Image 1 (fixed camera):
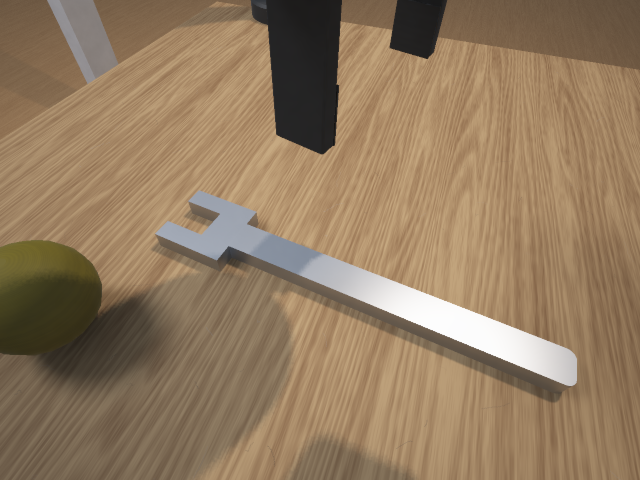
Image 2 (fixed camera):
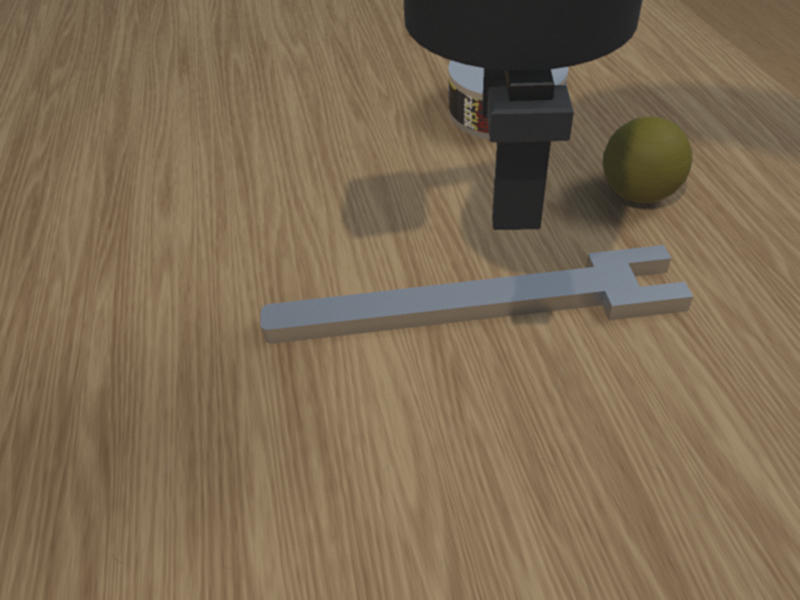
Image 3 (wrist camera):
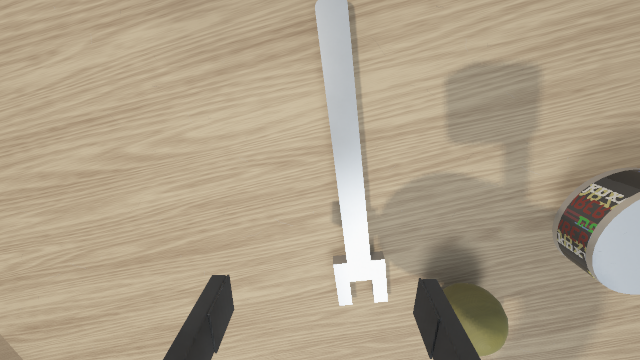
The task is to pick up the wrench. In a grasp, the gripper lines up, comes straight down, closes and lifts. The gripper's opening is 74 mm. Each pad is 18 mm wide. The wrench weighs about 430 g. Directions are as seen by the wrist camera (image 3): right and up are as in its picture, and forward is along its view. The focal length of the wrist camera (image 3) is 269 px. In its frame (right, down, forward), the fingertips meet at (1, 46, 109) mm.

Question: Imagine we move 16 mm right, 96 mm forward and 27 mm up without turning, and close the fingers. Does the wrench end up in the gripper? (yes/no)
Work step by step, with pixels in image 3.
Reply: Open fingertips: (294, 204) and (391, 205)
Their height above the table: 7 mm
Way in: clear.
The fingers overlap it by 4 mm from their tips.
Width at the pads: 20 mm
Once gripped, the pads press on it about 5° from head-on.
Weight: about 430 g
Center of mass: (350, 191), 10 mm horizontally from the middle of where it's gripped
The pads can hold that.
Answer: yes
